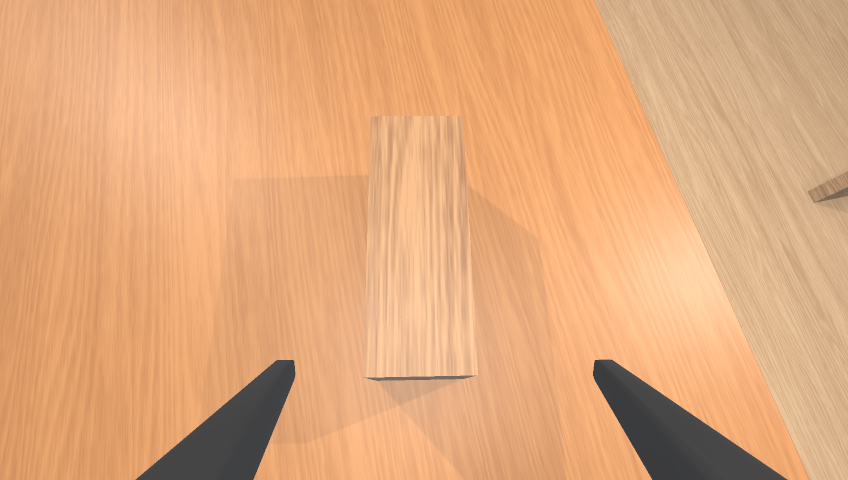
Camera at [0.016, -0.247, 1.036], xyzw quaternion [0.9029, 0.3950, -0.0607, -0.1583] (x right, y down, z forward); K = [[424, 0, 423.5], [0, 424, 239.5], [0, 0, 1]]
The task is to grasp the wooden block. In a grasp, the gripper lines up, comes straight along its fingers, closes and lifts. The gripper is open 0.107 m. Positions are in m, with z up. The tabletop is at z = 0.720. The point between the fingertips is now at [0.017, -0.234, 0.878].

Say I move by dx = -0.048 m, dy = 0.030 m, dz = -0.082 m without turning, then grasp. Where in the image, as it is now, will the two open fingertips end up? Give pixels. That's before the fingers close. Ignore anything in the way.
[325, 275] and [508, 276]

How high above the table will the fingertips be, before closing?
0.075 m

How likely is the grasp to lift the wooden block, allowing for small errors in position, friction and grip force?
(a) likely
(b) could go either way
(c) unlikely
a

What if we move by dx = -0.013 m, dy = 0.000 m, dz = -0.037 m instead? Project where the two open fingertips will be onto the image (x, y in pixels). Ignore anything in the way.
[299, 350] and [539, 350]

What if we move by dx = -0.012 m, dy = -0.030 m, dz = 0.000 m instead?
[202, 403] and [511, 402]

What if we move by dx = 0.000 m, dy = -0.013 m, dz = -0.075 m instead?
[313, 393] and [520, 393]
